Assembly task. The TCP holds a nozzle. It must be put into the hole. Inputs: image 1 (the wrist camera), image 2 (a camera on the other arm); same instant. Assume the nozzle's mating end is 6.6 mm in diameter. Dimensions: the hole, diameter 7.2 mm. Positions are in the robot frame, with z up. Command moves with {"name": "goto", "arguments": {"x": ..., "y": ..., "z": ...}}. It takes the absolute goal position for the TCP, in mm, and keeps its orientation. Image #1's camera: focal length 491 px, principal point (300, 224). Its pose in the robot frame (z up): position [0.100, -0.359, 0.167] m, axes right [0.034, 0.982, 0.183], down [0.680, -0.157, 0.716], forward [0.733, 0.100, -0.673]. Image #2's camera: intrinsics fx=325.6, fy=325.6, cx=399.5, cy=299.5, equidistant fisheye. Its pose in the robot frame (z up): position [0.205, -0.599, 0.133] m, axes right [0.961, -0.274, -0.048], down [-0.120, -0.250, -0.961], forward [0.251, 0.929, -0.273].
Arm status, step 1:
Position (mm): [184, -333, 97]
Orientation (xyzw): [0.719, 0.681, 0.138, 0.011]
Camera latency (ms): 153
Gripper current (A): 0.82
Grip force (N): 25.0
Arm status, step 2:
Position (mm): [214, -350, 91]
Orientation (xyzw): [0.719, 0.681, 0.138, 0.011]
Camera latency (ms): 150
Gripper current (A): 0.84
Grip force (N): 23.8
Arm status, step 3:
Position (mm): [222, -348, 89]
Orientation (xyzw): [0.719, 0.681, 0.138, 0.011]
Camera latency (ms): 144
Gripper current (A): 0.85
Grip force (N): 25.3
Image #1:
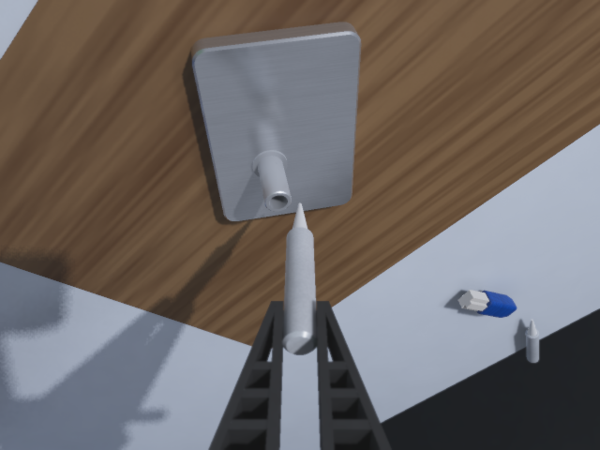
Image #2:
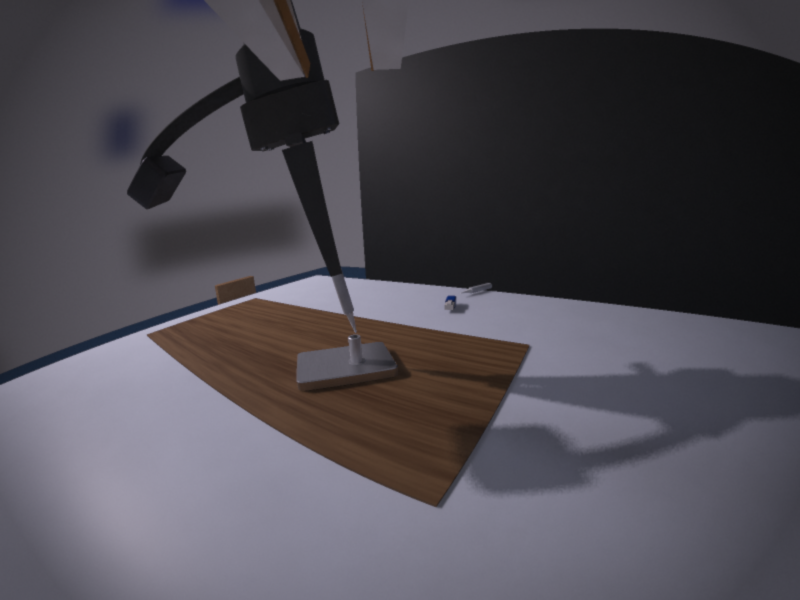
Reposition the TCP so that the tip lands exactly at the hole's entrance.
{"name": "goto", "arguments": {"x": 219, "y": -356, "z": 89}}
